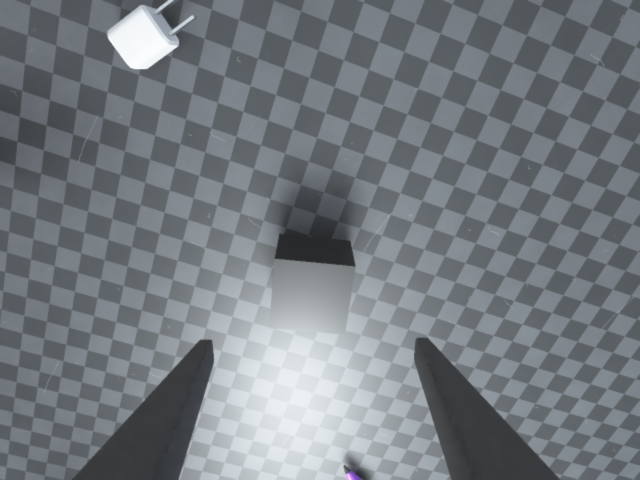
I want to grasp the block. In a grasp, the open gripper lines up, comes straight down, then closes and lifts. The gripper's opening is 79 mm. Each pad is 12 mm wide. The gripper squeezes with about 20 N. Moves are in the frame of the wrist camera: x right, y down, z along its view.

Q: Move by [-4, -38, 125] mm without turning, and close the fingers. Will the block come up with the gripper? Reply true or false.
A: true

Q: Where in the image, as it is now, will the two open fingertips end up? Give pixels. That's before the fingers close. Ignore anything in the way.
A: [252, 247] and [369, 247]
